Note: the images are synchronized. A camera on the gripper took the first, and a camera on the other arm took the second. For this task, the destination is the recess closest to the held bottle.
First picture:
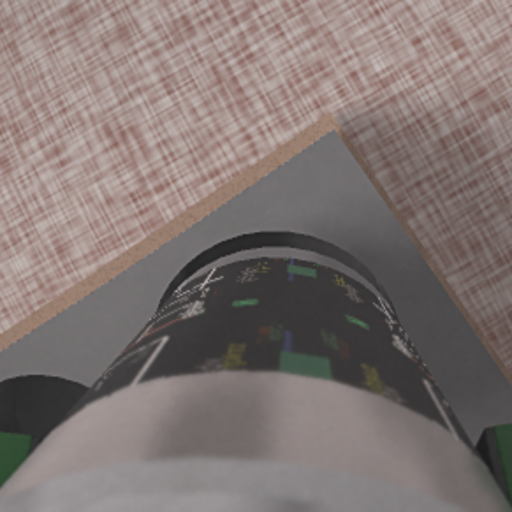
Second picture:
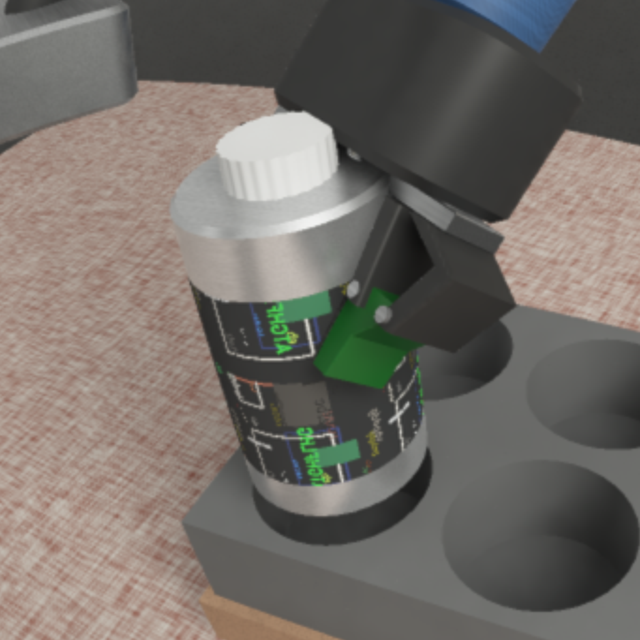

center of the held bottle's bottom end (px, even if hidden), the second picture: (338, 451)
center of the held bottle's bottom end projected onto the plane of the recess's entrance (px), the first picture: (278, 357)
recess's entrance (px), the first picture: (275, 354)
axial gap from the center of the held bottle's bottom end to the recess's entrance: 0.0105 m
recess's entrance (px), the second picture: (341, 474)
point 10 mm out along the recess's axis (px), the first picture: (274, 366)
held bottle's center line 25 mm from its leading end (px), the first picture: (273, 410)
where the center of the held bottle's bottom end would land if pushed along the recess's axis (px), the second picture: (342, 471)
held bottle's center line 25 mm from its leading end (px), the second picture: (326, 398)
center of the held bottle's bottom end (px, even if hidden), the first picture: (277, 371)

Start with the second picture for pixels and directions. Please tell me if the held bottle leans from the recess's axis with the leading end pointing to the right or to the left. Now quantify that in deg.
0°
